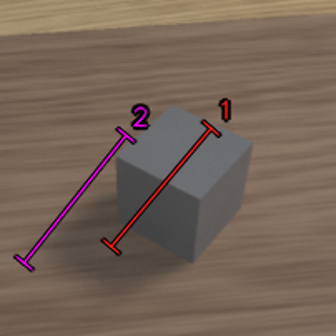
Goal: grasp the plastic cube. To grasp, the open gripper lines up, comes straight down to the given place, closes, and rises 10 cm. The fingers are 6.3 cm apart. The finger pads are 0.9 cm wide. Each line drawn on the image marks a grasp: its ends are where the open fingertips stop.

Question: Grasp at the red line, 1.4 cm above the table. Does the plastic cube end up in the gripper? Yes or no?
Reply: Yes
